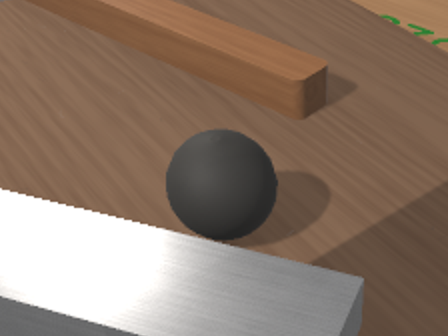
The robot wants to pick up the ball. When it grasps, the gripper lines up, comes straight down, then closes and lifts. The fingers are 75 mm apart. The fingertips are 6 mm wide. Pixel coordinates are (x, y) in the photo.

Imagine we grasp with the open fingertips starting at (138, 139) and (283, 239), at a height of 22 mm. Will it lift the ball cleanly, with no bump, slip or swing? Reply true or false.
true
